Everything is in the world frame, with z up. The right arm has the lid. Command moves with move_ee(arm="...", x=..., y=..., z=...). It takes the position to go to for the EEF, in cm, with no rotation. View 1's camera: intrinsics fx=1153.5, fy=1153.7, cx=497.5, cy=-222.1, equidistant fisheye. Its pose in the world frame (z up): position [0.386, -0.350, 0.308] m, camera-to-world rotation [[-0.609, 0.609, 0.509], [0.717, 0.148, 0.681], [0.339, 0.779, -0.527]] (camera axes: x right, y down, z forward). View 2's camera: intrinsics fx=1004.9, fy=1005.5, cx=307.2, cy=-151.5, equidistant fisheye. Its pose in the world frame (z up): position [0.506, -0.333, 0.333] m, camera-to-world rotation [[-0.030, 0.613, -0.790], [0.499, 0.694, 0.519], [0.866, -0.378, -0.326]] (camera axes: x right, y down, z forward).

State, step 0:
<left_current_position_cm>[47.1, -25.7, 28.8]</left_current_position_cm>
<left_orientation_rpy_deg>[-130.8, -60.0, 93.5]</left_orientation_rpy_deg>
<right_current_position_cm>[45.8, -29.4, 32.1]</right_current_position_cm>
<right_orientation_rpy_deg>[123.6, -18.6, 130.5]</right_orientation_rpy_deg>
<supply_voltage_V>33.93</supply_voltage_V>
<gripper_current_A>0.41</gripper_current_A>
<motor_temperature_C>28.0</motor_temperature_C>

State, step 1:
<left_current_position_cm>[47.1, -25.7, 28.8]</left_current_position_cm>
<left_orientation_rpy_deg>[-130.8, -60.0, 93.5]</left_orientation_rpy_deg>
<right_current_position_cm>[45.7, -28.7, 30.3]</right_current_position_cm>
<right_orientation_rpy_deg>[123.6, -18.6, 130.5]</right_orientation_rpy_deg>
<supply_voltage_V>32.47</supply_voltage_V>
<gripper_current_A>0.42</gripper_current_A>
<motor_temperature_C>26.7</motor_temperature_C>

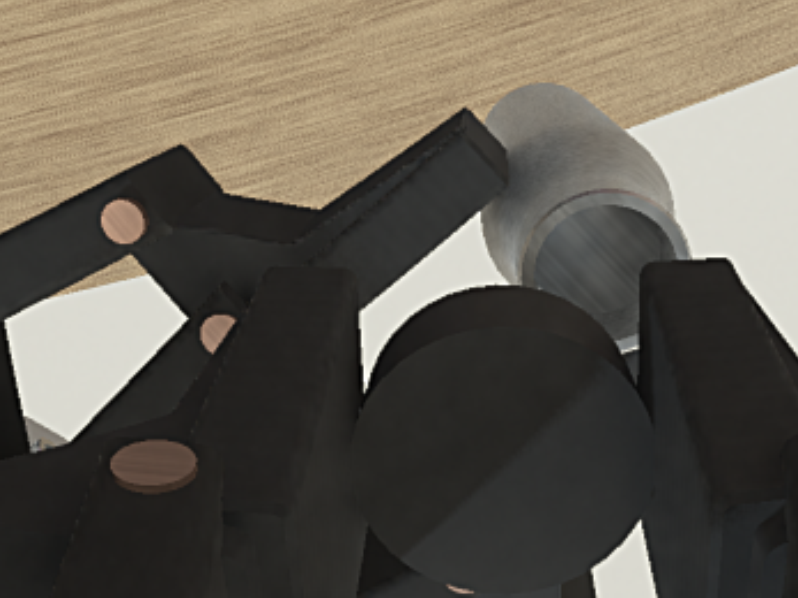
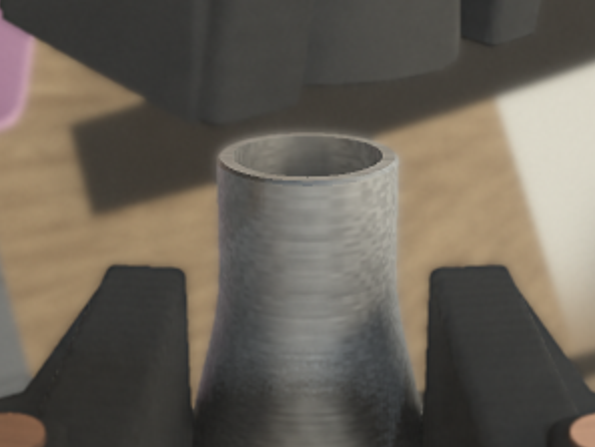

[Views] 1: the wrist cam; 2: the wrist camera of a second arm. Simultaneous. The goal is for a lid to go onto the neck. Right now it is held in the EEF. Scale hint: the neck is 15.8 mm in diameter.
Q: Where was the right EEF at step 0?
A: [45.8, -29.4, 32.1]
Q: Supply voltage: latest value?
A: 32.47 V
